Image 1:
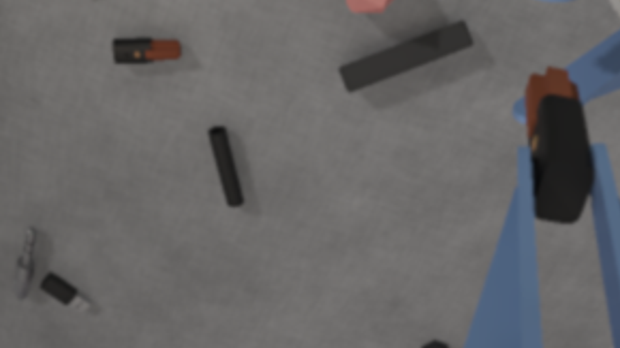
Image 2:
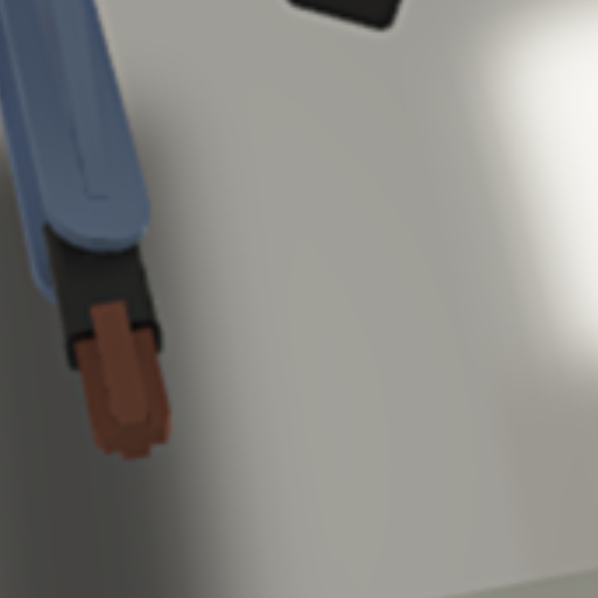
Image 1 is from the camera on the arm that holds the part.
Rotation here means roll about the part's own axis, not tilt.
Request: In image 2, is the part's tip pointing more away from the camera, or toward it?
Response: toward
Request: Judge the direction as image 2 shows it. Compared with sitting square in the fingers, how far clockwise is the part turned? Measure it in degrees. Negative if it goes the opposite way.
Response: -16
